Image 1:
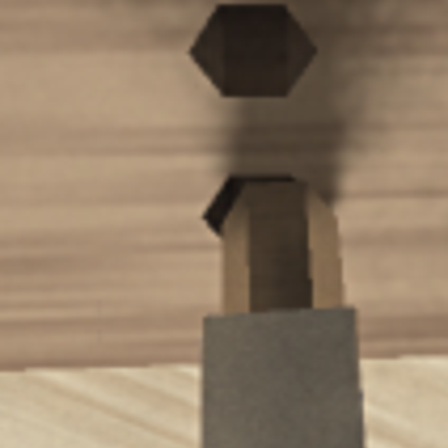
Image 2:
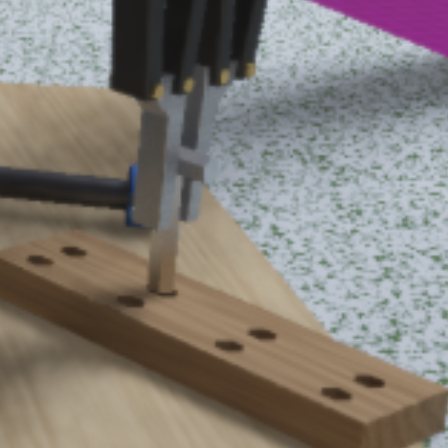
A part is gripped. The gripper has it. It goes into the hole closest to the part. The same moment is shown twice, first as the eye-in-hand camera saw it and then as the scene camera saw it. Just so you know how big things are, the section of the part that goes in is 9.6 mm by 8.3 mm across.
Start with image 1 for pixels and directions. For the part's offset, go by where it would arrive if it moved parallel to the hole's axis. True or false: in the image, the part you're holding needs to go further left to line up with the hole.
True
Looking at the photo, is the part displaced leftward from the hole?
No
